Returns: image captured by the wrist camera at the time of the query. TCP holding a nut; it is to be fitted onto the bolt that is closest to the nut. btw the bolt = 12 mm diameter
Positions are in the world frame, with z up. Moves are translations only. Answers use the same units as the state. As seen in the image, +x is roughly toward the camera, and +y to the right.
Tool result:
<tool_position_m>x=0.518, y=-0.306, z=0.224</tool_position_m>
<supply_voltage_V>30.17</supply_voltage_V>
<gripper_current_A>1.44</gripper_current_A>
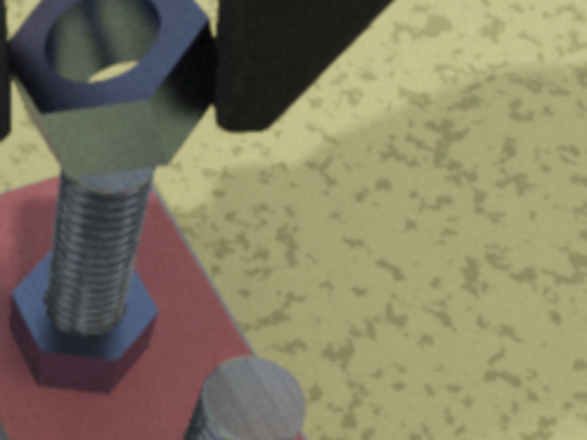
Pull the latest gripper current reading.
1.44 A
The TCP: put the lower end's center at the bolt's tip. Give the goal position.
x=0.513, y=-0.306, z=0.211
